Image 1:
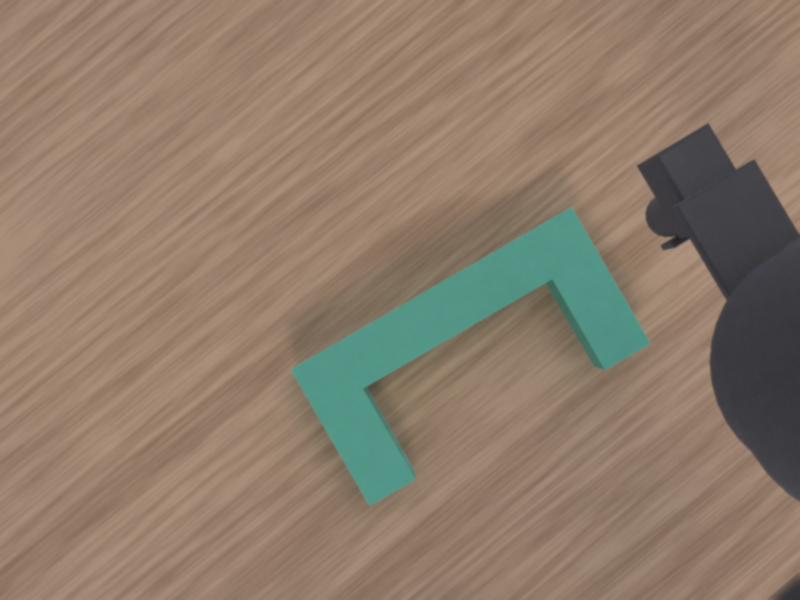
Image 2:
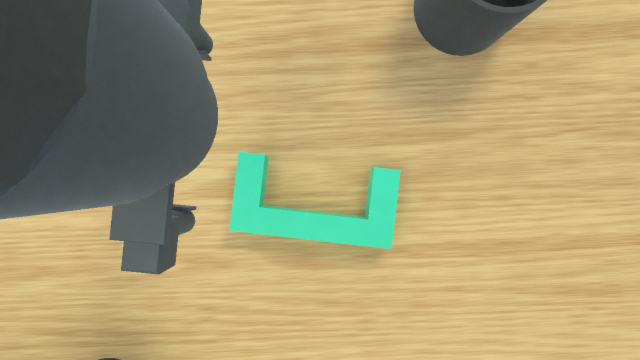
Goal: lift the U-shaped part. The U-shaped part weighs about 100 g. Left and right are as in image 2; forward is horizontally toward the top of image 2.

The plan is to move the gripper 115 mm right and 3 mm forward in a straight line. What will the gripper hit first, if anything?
Nothing
